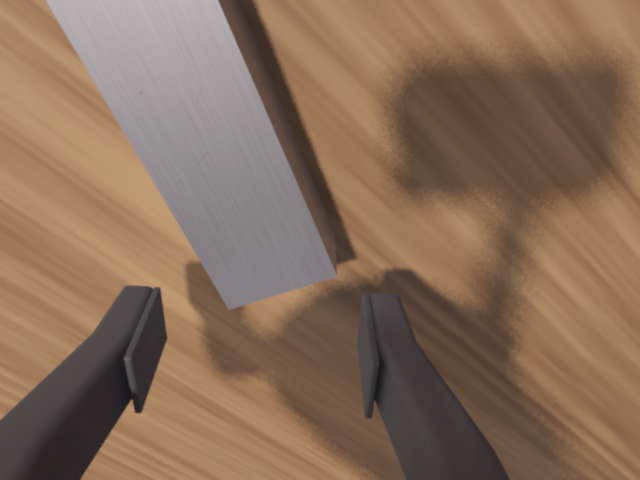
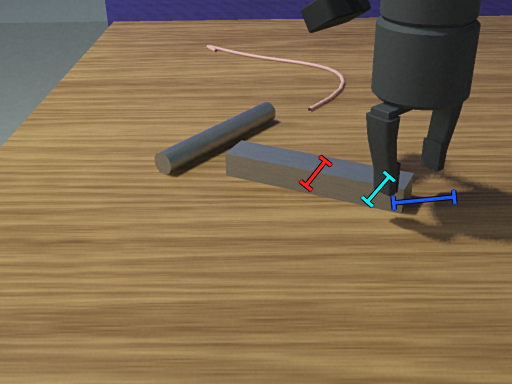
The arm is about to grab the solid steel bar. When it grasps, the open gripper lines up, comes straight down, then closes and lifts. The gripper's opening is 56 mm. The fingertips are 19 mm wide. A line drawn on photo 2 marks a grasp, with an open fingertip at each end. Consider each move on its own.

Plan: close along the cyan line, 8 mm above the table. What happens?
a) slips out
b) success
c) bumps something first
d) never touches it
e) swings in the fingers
e

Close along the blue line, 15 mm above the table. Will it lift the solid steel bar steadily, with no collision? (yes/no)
no

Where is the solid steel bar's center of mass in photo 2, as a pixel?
(315, 174)
